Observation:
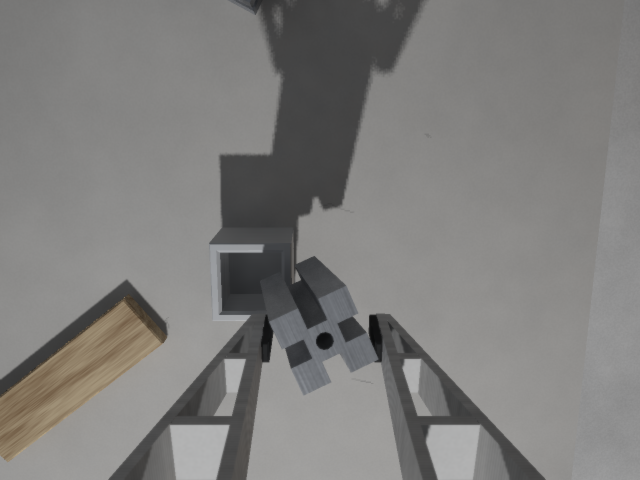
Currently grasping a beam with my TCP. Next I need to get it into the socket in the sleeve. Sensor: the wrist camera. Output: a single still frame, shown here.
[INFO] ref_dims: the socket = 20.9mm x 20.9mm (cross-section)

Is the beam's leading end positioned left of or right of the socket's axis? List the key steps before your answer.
Leading end at (299, 294), socket at (251, 282)
Gap along the axis ≈ 4.5 mm
Pushed straight in, it lands at (299, 290)
Its miss has a component of 49.0 px right
Scale that way ≈ 2.92 px/mm
Offset = 49.0 / 2.92 = 16.8 mm
=> right

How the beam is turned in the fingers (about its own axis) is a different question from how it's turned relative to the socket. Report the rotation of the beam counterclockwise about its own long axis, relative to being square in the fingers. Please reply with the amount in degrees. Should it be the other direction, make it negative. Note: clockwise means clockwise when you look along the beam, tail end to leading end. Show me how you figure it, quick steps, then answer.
Across its leading end, its midline runs from (272, 307) to (326, 282)
Square in the fingers, that would run from (269, 295) to (328, 294)
So it's rolled about 24° counterclockwise
=> 24

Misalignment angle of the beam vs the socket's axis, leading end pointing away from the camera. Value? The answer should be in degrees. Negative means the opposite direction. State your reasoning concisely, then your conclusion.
Leading end at (299, 294)
50 mm back along its center line: (322, 336)
If it were straight, that would be at (296, 359)
The difference has a component of 25.6 px towards the camera
At about 3.84 px/mm, that's 25.6 / 3.84 = 6.7 mm
Its tail end leans asin(6.7 / 50) = 8° that way, so its leading end points away from the camera
=> 8

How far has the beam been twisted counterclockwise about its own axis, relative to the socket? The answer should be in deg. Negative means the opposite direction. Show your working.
Across its leading end, its midline runs from (272, 307) to (326, 282)
Matched to the socket, that would run from (269, 296) to (328, 293)
So it's rolled about 23° counterclockwise
=> 23

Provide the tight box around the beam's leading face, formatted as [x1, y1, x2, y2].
[259, 255, 337, 333]

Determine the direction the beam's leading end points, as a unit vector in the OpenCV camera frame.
[-0.14, -0.11, 0.98]

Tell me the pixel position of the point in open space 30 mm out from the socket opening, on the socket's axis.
(240, 313)
